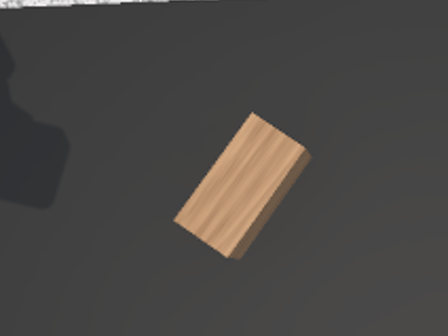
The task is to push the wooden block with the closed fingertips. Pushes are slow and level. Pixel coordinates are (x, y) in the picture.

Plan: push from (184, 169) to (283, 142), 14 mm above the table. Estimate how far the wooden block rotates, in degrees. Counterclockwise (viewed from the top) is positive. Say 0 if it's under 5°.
-27

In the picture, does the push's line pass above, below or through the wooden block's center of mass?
Above it

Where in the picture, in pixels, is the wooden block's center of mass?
(246, 187)
